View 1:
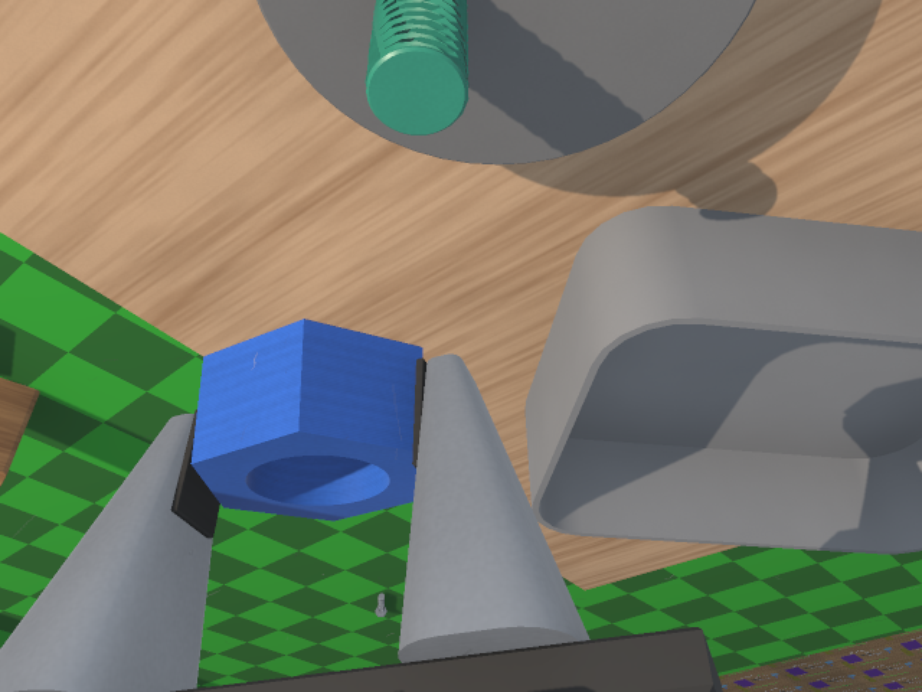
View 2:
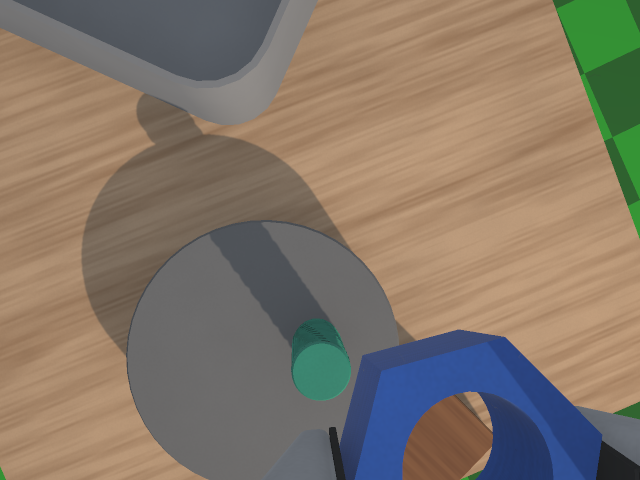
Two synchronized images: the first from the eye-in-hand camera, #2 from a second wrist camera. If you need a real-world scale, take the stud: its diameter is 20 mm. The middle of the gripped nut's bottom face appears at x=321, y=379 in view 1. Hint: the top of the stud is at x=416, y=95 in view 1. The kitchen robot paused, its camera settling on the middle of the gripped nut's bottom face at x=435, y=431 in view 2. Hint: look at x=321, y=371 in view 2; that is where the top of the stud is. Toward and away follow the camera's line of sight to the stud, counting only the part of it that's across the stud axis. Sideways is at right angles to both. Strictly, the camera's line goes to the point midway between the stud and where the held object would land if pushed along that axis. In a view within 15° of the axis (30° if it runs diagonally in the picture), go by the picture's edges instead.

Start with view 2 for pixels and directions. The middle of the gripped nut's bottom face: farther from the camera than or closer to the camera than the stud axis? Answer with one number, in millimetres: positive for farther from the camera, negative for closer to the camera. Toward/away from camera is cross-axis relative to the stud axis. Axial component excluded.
-2.2
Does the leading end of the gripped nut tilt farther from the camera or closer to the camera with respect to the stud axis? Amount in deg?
Farther, 9 degrees
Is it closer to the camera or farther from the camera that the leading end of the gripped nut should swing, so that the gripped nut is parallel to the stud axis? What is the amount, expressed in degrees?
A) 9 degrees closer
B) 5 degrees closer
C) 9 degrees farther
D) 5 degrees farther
A
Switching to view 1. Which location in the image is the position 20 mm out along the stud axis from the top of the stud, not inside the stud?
x=413, y=161
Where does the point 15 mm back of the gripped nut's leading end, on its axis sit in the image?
x=319, y=469
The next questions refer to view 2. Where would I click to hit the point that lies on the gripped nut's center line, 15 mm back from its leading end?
x=472, y=466
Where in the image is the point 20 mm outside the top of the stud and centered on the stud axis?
x=325, y=397
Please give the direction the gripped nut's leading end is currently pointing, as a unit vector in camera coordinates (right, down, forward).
[-0.05, 0.16, 0.99]
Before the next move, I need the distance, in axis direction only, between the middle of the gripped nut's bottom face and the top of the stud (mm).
56.9 mm
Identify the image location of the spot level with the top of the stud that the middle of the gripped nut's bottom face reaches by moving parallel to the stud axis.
x=374, y=342
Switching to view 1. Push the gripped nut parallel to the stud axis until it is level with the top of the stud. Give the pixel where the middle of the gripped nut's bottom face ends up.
x=351, y=153
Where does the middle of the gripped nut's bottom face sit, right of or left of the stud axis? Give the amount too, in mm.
Left, 11.7 mm
